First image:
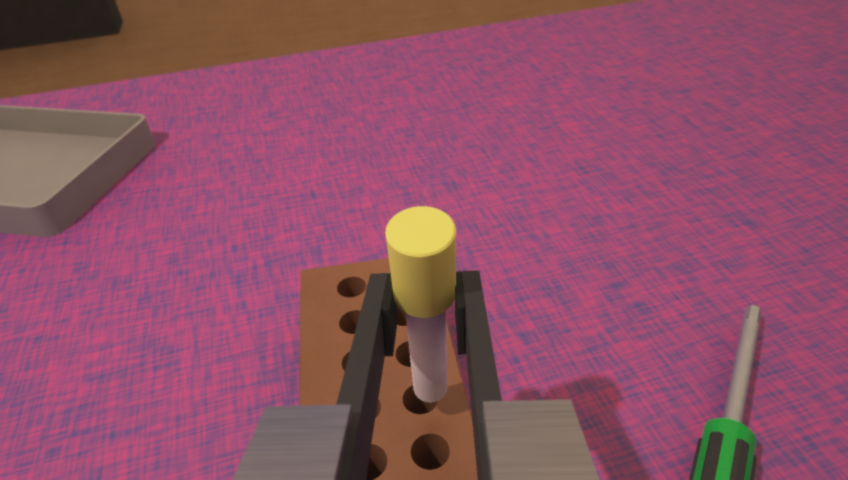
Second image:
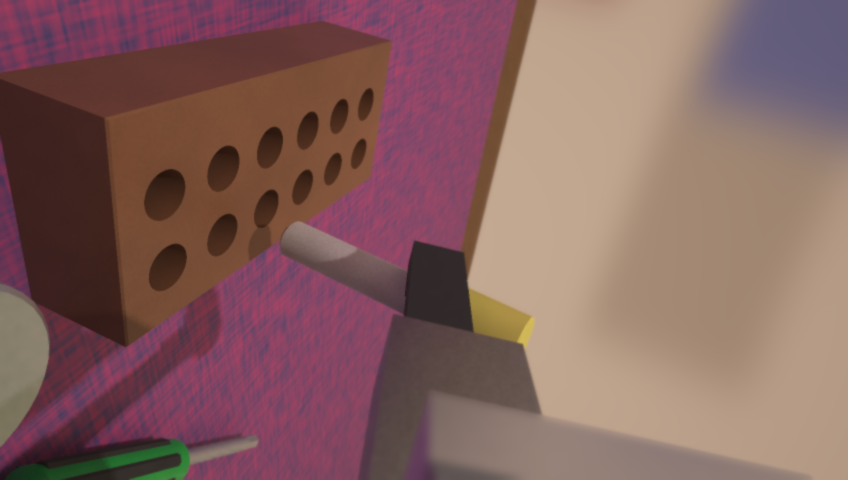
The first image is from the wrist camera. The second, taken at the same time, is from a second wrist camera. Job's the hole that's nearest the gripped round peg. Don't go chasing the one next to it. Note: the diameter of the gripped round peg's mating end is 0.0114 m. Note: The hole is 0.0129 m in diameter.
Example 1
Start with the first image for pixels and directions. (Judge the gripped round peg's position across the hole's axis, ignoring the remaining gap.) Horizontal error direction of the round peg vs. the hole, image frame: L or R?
R
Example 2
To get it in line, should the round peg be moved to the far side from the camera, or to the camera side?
To the far side from the camera, 4.7 mm.
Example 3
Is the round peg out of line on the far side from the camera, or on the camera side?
On the camera side, 4.7 mm.
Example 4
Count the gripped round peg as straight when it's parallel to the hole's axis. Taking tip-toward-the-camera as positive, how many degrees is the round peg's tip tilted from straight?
-7 degrees
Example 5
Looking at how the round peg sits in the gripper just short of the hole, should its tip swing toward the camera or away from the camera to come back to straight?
Its tip should swing 7° toward the camera.
